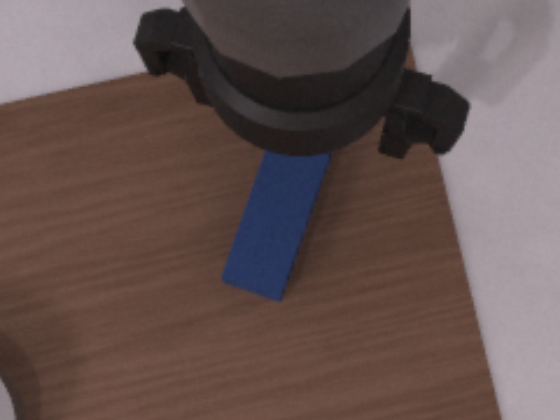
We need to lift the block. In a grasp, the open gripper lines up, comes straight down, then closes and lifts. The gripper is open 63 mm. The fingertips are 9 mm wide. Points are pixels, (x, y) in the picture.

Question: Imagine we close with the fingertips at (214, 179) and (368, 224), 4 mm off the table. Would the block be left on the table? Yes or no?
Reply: No
